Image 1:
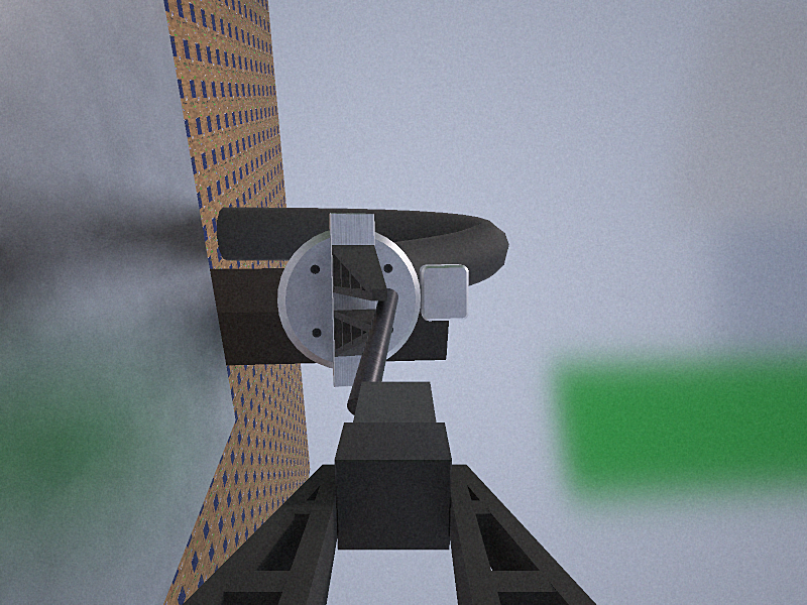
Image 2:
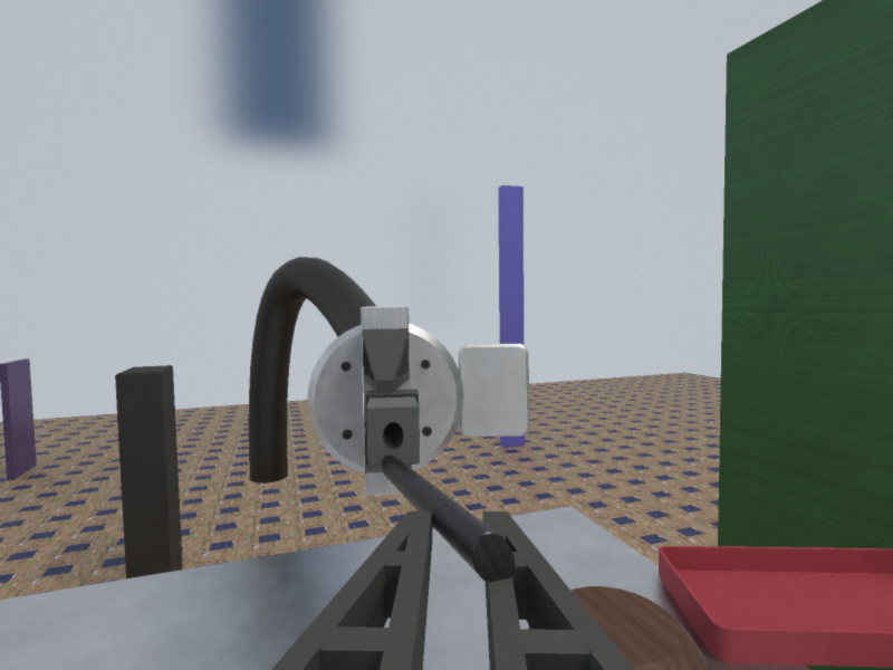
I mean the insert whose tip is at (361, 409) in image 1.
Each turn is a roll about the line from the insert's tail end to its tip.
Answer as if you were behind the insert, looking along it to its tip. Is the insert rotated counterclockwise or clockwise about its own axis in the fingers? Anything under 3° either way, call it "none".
counterclockwise
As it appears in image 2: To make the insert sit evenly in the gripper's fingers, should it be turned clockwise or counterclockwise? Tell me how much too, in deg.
clockwise, 28°
